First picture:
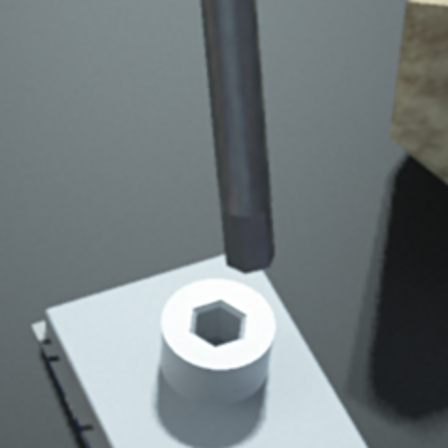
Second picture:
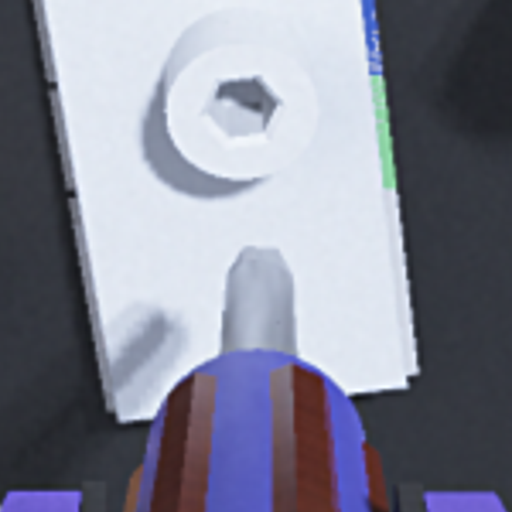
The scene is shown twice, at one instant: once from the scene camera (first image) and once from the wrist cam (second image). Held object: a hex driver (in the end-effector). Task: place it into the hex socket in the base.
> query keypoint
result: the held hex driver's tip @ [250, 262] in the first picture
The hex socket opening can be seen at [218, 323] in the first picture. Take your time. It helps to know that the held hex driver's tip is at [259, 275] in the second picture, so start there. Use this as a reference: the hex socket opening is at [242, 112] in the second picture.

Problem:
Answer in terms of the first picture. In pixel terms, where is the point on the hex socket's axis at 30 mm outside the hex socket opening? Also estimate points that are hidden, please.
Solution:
[231, 195]

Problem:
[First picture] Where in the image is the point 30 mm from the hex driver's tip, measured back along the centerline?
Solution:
[234, 75]

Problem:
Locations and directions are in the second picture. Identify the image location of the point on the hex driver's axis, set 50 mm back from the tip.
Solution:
[257, 387]

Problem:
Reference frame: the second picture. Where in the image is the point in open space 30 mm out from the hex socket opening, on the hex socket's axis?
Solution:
[253, 245]

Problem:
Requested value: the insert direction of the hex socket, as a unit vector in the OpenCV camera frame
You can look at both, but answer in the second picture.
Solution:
[0.00, -0.42, 0.91]

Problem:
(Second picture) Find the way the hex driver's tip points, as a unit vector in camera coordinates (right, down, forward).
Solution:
[0.05, -0.09, 0.99]

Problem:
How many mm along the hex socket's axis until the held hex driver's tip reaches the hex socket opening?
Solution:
23 mm

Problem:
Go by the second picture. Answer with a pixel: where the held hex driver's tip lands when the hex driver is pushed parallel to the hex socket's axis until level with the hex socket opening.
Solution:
[251, 170]

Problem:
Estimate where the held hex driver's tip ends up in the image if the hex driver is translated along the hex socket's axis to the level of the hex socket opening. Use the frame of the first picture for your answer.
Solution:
[238, 359]

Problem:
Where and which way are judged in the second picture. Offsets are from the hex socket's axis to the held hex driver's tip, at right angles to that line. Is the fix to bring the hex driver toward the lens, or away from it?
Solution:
Toward the lens, 8 mm.

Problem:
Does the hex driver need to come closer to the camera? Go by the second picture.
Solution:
Yes.

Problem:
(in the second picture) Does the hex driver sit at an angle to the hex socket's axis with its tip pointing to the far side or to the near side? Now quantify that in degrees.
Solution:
Far side, 20°

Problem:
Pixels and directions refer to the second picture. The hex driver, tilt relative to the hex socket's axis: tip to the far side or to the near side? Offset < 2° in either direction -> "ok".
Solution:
Far side

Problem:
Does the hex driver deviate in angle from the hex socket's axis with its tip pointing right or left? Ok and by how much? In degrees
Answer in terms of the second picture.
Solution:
Right, 1°

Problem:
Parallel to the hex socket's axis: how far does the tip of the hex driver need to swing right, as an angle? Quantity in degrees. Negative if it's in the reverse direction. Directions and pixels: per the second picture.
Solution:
-1

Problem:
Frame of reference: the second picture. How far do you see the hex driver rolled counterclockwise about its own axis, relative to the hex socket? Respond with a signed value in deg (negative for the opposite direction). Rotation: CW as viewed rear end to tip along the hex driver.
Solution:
-9
